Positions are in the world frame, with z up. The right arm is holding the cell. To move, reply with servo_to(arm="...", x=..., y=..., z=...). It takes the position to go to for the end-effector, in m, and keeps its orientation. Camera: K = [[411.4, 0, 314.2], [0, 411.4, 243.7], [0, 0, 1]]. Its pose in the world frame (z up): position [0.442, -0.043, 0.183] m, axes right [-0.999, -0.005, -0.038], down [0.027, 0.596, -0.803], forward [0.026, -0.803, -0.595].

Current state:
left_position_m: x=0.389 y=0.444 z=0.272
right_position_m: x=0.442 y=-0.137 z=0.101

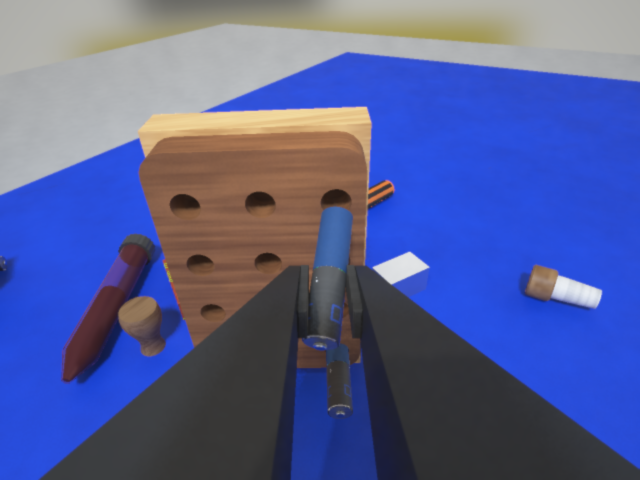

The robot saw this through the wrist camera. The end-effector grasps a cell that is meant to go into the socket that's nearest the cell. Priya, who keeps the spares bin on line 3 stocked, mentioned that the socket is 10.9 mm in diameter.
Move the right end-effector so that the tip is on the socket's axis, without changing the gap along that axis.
servo_to(arm="right", x=0.442, y=-0.137, z=0.100)
